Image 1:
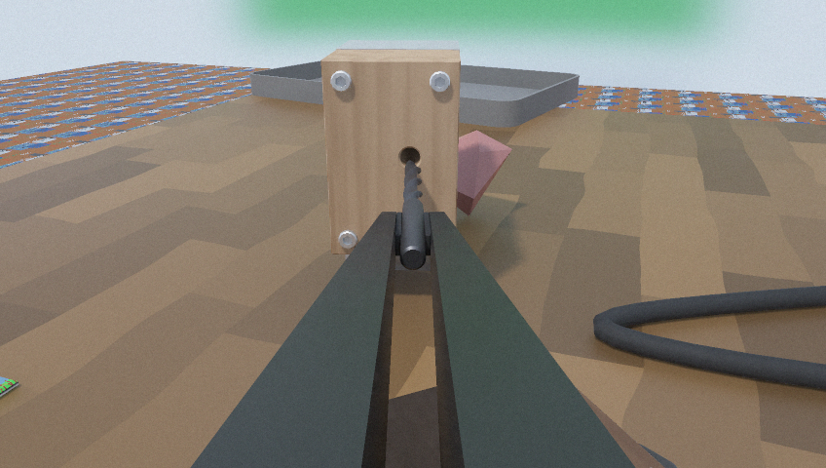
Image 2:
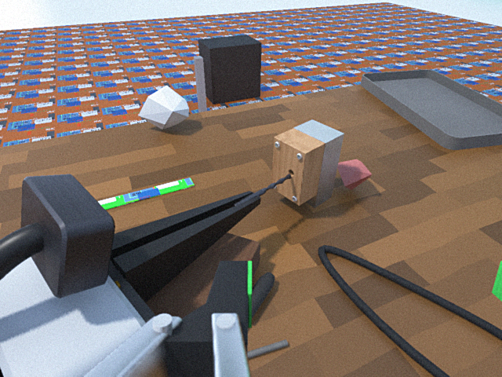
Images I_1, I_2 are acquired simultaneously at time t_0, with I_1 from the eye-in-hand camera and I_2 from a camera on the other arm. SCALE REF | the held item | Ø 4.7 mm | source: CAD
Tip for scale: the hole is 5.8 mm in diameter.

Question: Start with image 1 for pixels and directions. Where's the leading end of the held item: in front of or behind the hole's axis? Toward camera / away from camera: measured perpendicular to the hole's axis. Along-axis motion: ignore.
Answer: behind
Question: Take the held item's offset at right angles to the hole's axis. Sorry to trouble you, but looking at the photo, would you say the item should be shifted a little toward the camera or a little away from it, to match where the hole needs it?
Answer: toward
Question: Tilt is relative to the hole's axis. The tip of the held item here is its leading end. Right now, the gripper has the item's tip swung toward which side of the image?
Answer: Left
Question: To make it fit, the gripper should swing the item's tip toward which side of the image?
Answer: Right
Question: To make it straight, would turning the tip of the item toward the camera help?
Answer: Yes
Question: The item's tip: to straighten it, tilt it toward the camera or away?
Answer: Toward, by 3°.
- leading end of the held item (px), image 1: (412, 167)
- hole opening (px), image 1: (409, 157)
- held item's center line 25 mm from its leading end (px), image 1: (412, 191)
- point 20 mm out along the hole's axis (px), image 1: (405, 179)
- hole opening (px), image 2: (291, 172)
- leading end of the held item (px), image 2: (290, 176)
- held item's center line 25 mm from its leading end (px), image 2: (271, 186)
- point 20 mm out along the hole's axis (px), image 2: (275, 181)
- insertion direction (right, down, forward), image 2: [0.75, -0.40, 0.53]
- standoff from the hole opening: 1.7 mm
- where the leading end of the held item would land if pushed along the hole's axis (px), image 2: (291, 175)
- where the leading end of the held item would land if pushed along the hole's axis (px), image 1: (413, 165)
